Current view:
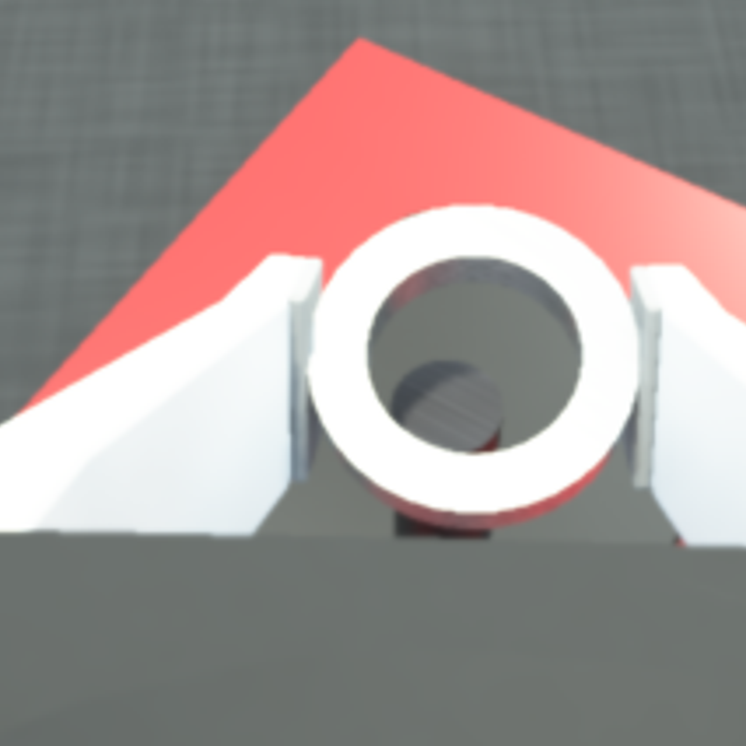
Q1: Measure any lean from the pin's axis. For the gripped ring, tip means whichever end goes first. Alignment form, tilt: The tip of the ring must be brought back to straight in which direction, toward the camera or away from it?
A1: The tip must be brought back 10° toward the camera.

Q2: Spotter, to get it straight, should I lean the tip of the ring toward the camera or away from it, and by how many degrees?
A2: Toward the camera, 10°

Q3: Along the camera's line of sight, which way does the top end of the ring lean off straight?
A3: Toward the camera

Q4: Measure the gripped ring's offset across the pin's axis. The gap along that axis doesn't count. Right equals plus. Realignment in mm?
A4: -3.0 mm

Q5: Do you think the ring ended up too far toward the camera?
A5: Yes
